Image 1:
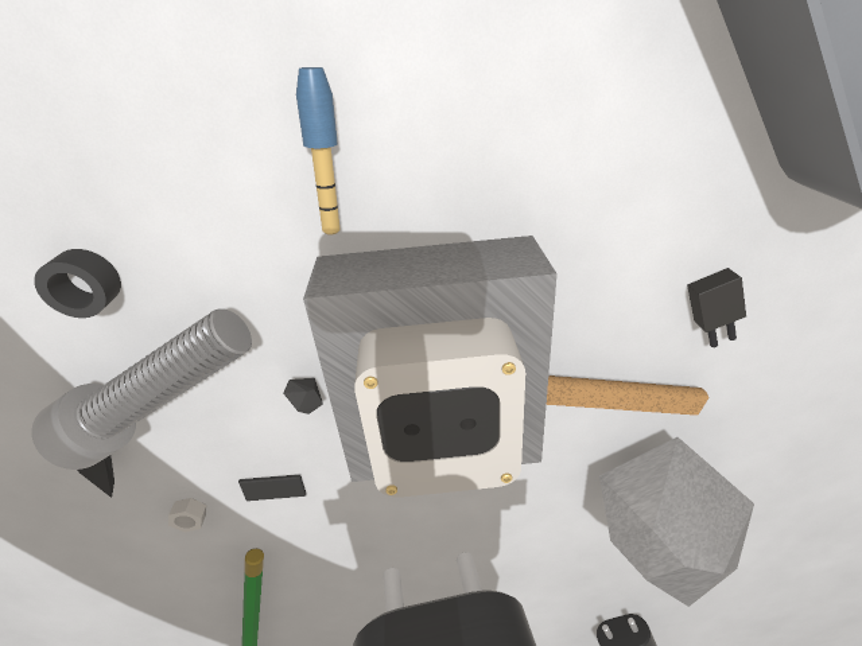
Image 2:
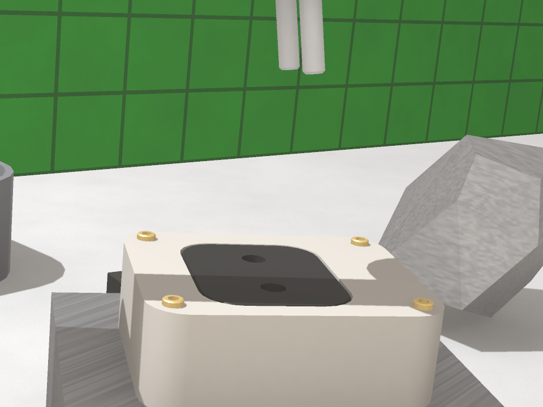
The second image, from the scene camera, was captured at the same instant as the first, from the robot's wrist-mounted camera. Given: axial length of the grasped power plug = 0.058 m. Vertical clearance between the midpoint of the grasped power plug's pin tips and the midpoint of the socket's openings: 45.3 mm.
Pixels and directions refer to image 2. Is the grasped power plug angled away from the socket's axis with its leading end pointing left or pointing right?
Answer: right

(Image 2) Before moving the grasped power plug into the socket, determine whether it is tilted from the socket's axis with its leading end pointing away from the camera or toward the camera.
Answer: toward

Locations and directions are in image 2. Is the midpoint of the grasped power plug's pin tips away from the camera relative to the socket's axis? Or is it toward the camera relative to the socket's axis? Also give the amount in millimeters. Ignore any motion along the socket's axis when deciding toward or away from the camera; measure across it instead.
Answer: 6.2 mm toward

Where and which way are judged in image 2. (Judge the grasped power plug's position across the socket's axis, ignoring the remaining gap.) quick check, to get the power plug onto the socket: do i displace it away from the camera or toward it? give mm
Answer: away from the camera, 6.2 mm
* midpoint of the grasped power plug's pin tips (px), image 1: [428, 564]
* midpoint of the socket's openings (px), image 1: [440, 427]
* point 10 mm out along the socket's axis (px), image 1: [442, 450]
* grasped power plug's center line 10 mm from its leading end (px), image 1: [434, 601]
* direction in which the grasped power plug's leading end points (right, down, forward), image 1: [-0.16, -0.42, 0.89]
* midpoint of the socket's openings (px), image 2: [263, 272]
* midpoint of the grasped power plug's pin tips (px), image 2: [301, 71]
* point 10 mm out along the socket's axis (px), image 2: [267, 228]
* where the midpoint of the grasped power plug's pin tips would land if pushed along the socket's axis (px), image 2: [279, 283]
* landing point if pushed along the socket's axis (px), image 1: [420, 433]
